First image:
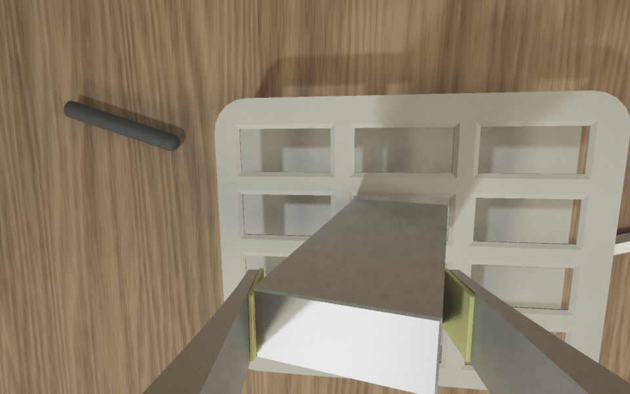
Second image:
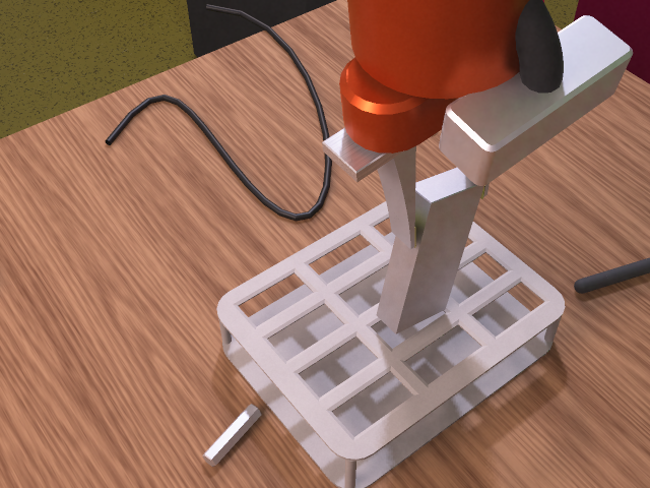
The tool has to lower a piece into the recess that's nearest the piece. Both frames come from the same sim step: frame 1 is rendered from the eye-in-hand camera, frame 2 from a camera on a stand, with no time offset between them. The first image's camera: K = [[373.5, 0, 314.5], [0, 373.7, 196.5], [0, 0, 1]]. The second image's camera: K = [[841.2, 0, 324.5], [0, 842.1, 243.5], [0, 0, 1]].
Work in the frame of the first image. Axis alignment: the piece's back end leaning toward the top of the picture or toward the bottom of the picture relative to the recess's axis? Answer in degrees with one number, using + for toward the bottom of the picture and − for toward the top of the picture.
2
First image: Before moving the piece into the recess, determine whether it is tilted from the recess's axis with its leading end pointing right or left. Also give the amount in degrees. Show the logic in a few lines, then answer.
Leading end at (398, 220)
50 mm back along its center line: (371, 274)
If it were straight, that would be at (414, 270)
The difference has a component of 42.0 px left
At about 4.17 px/mm, that's 42.0 / 4.17 = 10.1 mm
Its back end leans asin(10.1 / 50) = 12° that way, so its leading end points right
Answer: Right, 12 deg
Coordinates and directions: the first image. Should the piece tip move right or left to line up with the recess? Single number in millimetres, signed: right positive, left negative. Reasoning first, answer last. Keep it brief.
Leading end at (398, 220), recess at (400, 218)
Gap along the axis ≈ 3.7 mm
Pushed straight in, it lands at (397, 218)
Its miss has a component of 3.1 px left
Scale that way ≈ 2.68 px/mm
Offset = 3.1 / 2.68 = 1.2 mm
Answer: 1.2
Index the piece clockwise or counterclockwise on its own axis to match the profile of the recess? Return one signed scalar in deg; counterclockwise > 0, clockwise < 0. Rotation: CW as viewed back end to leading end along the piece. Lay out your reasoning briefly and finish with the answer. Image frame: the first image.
Across its leading end, its midline runs from (355, 217) to (445, 224)
Matched to the recess, that would run from (355, 217) to (445, 224)
So it's rolled about 0°
Answer: 0
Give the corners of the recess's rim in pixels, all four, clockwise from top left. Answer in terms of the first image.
(353, 196), (450, 197), (448, 241), (353, 238)
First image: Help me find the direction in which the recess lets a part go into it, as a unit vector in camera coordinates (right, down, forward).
[0.14, -0.18, 0.97]
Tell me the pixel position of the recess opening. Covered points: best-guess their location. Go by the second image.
(408, 318)
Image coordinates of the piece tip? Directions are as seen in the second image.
(411, 313)
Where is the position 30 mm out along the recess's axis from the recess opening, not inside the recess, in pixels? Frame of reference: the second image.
(413, 280)
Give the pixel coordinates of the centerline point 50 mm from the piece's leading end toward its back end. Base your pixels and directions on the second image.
(432, 235)
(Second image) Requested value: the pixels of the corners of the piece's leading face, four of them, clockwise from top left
(377, 316), (425, 293), (443, 310), (395, 334)
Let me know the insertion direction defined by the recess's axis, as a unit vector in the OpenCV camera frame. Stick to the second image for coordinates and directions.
[0.00, 0.67, 0.75]
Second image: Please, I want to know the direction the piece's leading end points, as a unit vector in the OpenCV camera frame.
[-0.14, 0.77, 0.63]
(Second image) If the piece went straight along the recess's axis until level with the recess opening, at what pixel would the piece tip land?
(410, 317)
